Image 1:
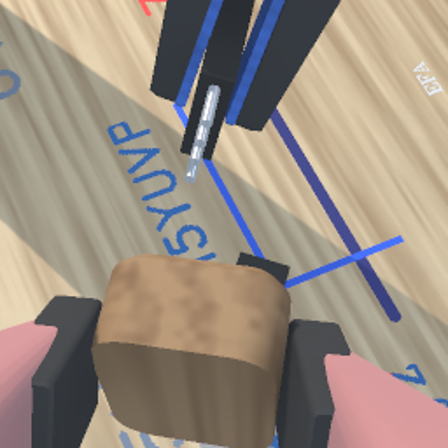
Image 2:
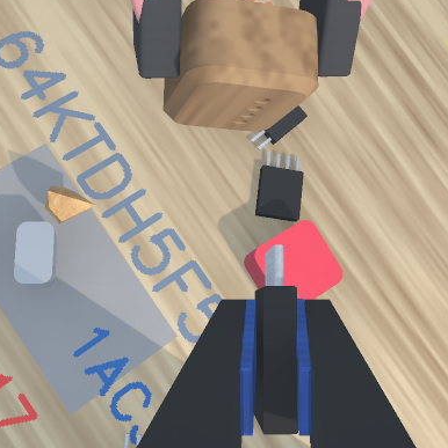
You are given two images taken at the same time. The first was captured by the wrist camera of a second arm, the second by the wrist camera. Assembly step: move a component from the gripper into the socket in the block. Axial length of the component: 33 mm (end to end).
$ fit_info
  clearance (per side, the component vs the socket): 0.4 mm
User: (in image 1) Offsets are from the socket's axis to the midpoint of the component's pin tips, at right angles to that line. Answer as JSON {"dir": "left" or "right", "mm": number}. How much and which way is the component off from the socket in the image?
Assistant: {"dir": "left", "mm": 4}
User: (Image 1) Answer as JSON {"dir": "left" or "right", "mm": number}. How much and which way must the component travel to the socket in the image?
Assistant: {"dir": "right", "mm": 4}
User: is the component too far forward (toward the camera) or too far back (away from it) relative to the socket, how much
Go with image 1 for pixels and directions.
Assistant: too far forward, 2 mm
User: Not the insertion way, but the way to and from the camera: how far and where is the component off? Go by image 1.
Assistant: 2 mm too close to the camera
